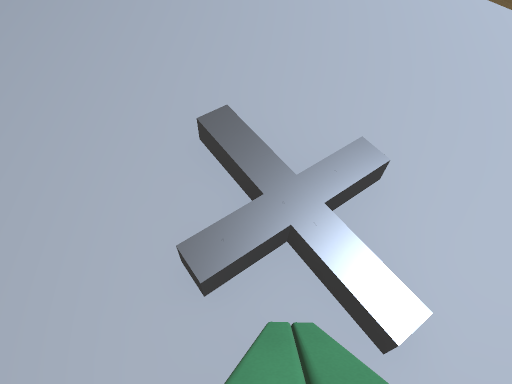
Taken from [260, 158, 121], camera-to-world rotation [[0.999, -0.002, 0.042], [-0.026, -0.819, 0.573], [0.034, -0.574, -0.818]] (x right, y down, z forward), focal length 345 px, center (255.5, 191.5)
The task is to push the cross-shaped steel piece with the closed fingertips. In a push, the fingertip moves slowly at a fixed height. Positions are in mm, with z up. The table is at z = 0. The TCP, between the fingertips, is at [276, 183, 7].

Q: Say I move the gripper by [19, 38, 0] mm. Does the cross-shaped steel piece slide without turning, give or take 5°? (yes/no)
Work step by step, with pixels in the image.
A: The push goes from [290, 333] to [331, 226].
In the image, it goes mostly up.
The center of mass is at [291, 207].
The push's line passes right of the center of mass.
Pushing up, right of the center of mass, turns it counterclockwise.
Answer: no

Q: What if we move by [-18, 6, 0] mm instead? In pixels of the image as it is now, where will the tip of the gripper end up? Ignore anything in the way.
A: [234, 314]

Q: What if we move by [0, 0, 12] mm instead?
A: [293, 323]
